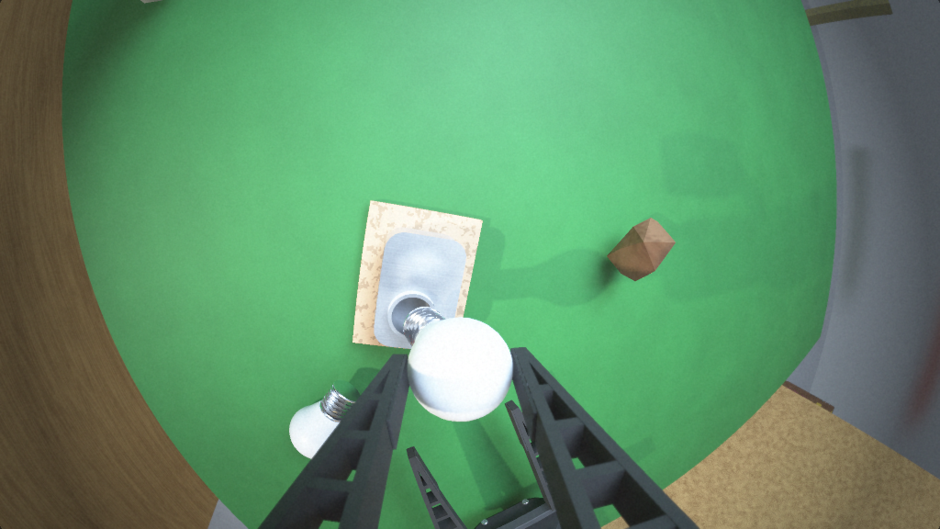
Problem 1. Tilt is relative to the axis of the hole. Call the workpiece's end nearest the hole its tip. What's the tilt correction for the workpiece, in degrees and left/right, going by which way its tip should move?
11° right
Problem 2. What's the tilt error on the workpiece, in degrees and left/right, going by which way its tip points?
11° left
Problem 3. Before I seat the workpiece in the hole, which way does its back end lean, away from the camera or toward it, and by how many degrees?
Away from the camera, by 3 degrees.
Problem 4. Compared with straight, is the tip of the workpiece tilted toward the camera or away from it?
The tip is tilted 3° toward the camera.
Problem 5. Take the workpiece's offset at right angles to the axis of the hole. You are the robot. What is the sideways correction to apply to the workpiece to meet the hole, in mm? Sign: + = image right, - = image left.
-3.3 mm
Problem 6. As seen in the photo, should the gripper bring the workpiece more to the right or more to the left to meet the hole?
It should bring it more to the left.
